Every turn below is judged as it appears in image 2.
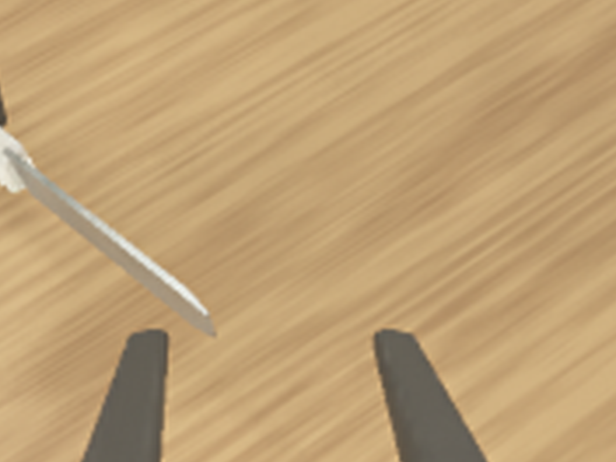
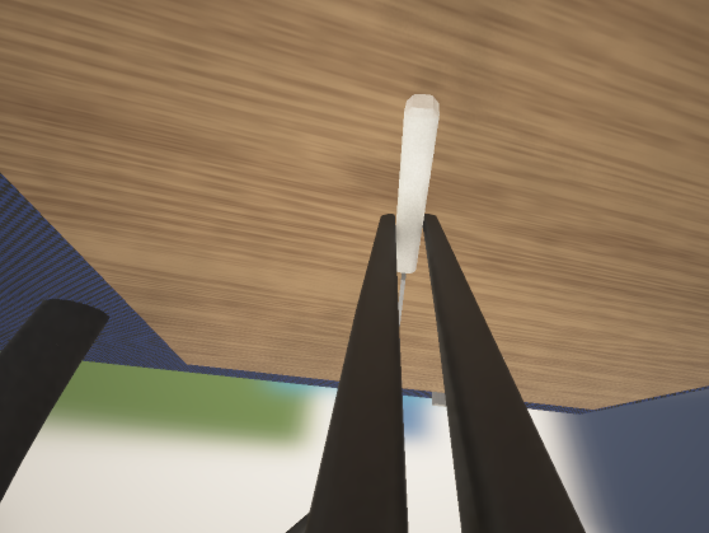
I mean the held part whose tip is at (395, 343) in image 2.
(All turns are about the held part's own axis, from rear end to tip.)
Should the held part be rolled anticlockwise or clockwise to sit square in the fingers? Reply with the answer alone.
anticlockwise
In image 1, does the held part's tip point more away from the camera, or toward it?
toward
